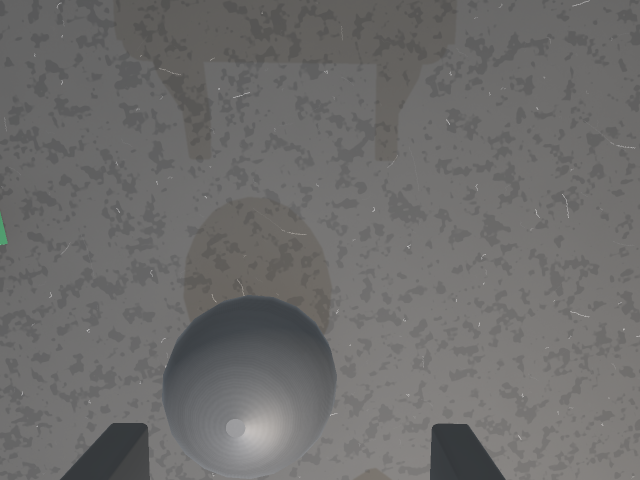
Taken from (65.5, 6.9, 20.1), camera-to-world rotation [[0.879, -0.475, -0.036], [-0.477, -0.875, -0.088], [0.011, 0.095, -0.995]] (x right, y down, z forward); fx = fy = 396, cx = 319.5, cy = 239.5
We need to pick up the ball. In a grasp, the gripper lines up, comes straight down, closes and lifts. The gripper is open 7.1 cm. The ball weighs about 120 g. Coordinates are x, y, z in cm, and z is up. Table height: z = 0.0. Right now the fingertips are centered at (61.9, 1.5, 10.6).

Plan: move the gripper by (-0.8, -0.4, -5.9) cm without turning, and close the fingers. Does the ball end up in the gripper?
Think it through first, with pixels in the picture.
Open fingertips: (198, 381) and (375, 382)
Their height above the table: 4.7 cm
Way in: a finger hits the ball at (182, 421).
Answer: No

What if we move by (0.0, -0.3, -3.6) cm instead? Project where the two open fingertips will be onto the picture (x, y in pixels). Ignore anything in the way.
(197, 395) and (403, 396)

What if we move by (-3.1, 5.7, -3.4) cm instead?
(20, 290) and (237, 292)

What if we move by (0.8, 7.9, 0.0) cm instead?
(4, 163) and (308, 166)

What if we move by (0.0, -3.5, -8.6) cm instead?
(262, 401) and (411, 401)

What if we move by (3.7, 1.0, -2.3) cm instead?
(269, 327) and (501, 328)

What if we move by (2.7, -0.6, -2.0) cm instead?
(264, 390) and (498, 391)

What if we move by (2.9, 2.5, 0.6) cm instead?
(192, 323) and (500, 325)
